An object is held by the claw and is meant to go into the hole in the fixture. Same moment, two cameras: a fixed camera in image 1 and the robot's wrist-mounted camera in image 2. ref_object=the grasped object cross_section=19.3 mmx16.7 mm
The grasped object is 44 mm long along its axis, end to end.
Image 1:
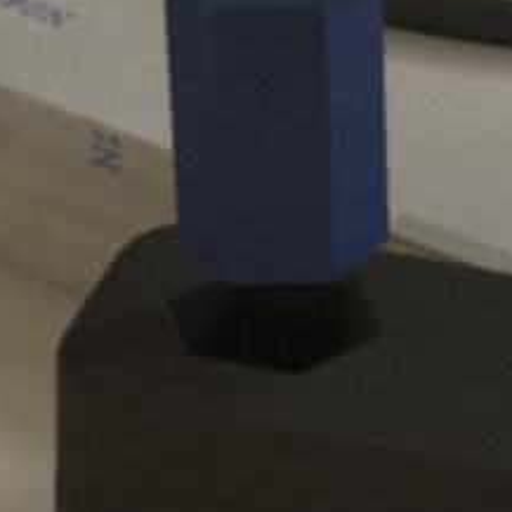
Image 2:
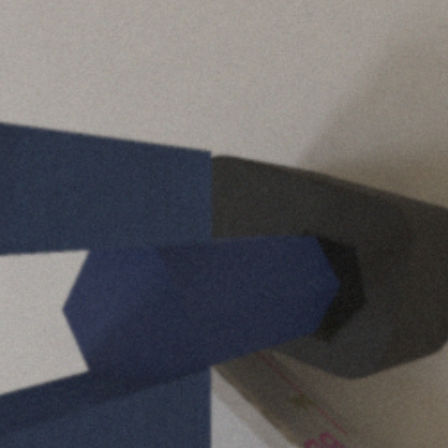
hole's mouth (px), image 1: [269, 311]
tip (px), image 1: [283, 239]

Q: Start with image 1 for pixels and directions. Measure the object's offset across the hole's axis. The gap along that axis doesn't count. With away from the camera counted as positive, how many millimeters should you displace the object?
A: 0.6 mm
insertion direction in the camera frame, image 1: [-0.02, 0.88, 0.47]
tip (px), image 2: [290, 283]
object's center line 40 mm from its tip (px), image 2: [142, 309]

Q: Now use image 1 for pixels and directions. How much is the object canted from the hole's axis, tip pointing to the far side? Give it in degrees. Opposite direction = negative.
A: -2.5

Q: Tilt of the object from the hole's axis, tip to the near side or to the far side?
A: near side

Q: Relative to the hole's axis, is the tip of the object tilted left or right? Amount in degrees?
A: right, 4.5 degrees

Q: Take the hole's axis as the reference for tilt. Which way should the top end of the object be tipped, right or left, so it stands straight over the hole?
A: It should be tipped right.
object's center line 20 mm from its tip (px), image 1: [274, 40]
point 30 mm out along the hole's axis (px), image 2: [217, 293]
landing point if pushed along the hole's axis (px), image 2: [313, 281]
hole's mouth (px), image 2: [318, 285]
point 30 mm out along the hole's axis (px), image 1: [281, 22]

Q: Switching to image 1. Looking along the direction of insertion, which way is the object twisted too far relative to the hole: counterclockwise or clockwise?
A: counterclockwise

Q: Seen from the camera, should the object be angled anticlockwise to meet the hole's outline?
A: No
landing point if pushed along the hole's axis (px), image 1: [280, 315]
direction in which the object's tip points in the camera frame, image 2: [0.37, -0.01, 0.93]

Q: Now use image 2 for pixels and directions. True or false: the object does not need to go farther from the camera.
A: True

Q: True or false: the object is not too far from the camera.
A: False
